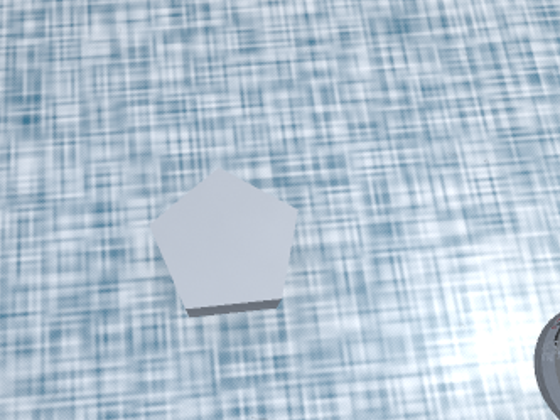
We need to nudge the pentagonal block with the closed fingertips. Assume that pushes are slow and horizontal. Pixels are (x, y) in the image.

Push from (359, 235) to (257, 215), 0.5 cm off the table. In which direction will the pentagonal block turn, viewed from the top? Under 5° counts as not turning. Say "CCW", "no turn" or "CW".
CCW
